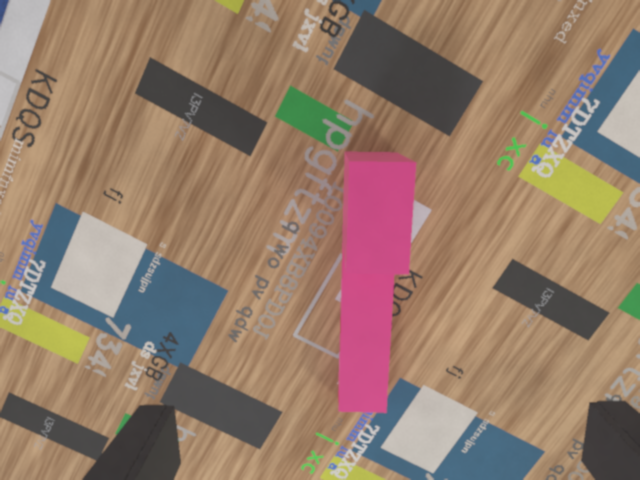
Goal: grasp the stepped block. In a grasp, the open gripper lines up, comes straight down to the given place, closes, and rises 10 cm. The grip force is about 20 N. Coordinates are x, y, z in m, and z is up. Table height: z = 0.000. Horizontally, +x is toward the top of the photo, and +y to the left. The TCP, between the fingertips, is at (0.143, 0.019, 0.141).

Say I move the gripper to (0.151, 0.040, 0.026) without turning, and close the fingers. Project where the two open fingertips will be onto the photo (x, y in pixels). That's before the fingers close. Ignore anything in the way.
(210, 253) and (407, 250)

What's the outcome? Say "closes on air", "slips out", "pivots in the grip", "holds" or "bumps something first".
holds
